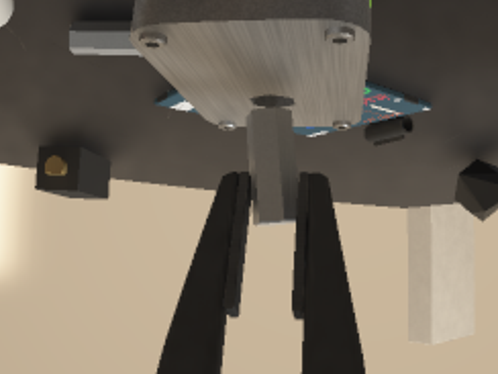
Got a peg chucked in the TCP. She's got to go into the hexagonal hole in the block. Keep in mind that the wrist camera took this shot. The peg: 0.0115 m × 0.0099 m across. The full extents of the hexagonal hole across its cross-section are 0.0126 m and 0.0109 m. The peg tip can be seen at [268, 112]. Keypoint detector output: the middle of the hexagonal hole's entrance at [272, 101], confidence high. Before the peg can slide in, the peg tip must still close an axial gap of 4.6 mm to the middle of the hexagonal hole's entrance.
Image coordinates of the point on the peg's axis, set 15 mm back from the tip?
[273, 174]
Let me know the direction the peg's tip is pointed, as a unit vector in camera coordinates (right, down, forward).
[-0.10, -0.97, 0.21]
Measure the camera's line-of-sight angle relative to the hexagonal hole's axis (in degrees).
74°
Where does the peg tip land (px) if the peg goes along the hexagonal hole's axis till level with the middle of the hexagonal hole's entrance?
[269, 94]
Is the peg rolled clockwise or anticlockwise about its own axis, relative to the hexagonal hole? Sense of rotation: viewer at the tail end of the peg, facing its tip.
clockwise
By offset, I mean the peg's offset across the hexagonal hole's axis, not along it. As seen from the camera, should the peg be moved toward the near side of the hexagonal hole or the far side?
far
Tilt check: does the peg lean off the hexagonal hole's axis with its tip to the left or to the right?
left
